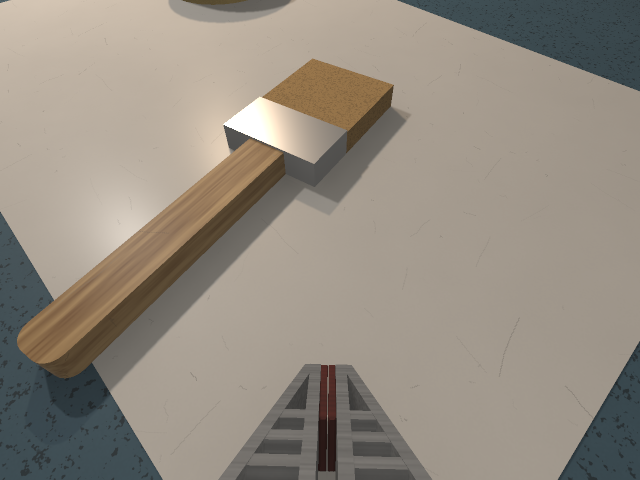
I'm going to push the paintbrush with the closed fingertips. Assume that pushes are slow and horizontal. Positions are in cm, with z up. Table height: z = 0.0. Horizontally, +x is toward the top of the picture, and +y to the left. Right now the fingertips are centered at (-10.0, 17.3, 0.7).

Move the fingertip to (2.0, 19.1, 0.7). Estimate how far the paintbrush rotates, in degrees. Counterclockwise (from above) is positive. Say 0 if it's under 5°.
12

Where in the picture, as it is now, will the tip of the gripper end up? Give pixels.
(285, 125)

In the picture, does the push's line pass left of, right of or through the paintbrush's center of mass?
Right of it
